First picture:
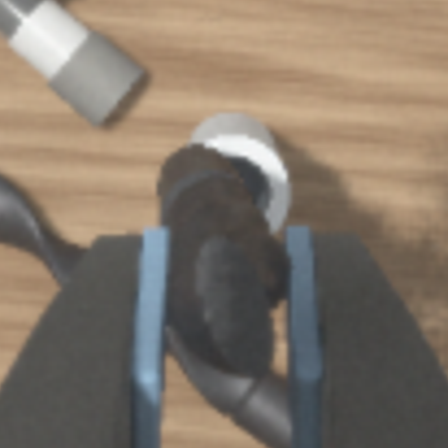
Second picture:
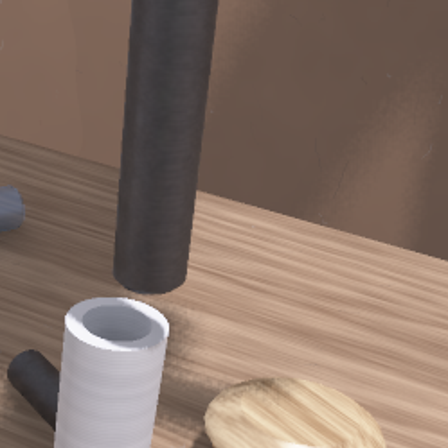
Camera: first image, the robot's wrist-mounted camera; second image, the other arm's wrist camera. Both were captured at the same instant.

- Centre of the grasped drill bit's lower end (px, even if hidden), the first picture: (196, 184)
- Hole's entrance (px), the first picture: (232, 194)
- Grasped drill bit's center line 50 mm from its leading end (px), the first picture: (208, 221)
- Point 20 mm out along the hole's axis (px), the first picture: (232, 209)
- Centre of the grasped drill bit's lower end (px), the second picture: (148, 280)
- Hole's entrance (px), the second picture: (117, 322)
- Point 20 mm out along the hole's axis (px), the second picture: (132, 197)
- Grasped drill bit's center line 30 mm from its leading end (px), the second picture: (169, 64)
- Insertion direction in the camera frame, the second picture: [-0.06, 0.80, 0.60]
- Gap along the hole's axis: 9.4 mm
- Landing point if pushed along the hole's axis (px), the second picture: (140, 338)
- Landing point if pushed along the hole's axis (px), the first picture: (198, 178)

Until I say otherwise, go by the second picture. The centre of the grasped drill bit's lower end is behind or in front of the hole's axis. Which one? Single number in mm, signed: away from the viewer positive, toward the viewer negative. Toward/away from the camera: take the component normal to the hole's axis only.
-3.5

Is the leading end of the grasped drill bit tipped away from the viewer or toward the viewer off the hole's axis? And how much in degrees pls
0°

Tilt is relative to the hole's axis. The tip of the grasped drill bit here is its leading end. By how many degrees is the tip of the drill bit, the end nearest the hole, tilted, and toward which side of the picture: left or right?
2° to the right

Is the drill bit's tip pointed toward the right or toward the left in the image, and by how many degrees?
Toward the right, 2°

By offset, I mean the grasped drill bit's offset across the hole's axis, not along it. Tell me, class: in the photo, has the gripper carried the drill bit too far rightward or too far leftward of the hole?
It has carried it too far rightward.

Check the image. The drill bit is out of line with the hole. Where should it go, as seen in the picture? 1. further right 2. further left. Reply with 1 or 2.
2

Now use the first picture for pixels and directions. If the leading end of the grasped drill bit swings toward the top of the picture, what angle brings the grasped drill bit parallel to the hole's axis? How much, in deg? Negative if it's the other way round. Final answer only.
1
